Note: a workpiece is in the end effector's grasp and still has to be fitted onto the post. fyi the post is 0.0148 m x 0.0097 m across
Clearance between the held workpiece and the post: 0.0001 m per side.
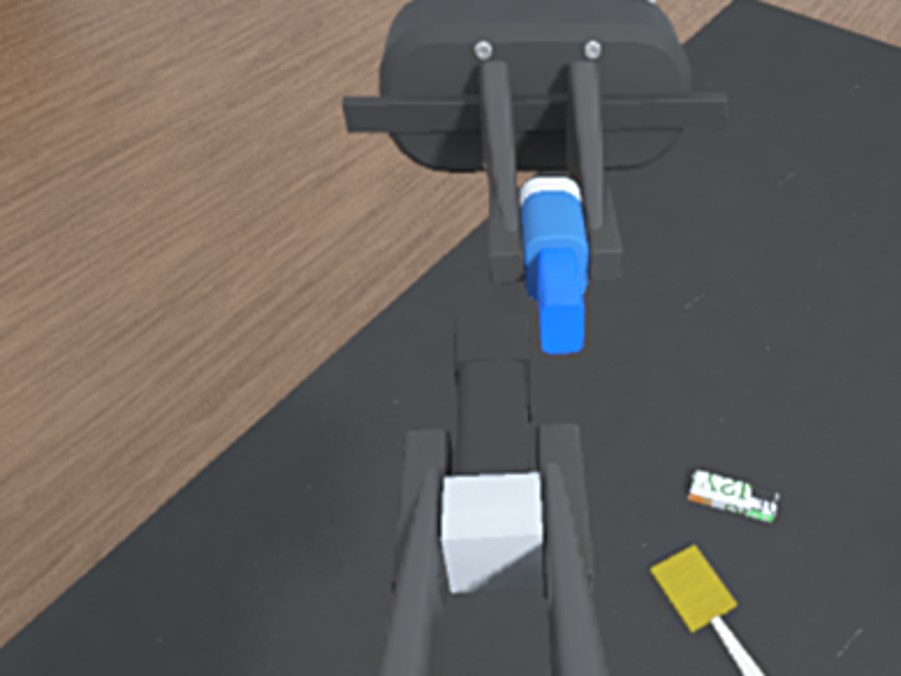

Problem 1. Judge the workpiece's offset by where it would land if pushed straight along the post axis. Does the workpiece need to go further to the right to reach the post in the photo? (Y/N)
Y

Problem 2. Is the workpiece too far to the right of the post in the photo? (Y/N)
N

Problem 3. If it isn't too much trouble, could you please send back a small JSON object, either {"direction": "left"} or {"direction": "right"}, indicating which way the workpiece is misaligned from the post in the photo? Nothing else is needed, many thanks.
{"direction": "left"}

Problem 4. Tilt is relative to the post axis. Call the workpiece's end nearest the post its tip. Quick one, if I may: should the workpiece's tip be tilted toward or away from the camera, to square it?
Away

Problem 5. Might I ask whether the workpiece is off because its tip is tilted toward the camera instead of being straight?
Yes

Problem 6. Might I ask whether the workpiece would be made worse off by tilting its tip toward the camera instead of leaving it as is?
Yes

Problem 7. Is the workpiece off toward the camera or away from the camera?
toward the camera

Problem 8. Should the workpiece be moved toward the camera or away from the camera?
away from the camera

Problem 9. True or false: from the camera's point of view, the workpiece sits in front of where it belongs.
True
